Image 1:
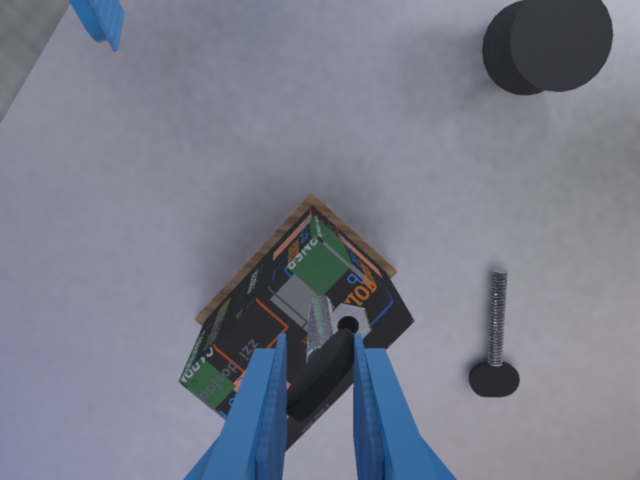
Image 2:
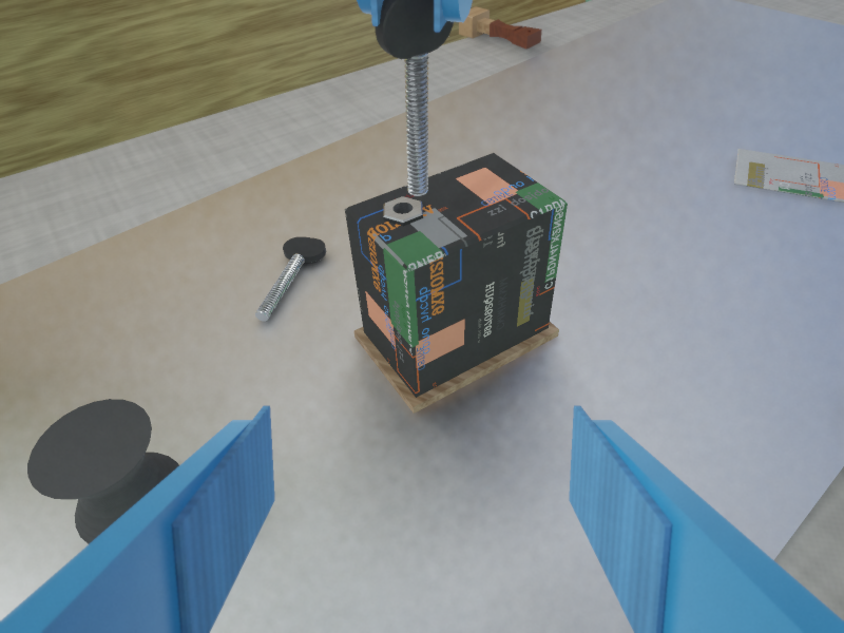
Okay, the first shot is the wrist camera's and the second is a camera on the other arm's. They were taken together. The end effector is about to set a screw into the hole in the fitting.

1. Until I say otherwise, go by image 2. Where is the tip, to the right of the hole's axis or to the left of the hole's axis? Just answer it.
Right

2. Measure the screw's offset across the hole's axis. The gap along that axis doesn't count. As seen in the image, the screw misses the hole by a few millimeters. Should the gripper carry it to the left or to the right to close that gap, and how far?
To the left, 4.1 mm

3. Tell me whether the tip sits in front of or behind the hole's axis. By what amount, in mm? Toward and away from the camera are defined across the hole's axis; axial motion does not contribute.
In front, 11.1 mm

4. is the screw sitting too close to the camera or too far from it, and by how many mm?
too close to the camera, 11.1 mm

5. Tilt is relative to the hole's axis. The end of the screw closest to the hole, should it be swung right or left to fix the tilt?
It should be swung right.

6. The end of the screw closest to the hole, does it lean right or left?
It leans left.

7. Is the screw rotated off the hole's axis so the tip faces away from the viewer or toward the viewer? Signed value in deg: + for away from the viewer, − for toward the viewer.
1.1
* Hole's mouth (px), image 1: (348, 326)
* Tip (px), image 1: (320, 304)
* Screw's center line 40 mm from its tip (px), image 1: (320, 378)
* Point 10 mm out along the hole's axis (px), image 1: (351, 340)
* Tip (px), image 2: (417, 190)
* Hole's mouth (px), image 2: (402, 208)
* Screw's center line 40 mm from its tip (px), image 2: (415, 12)
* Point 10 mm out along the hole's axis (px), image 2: (400, 175)
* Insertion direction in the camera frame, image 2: [0.04, 0.71, 0.70]
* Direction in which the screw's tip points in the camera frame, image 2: [0.00, 0.70, 0.71]
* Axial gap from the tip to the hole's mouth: 12.1 mm
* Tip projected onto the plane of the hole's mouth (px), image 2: (420, 231)
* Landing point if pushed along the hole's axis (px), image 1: (318, 289)
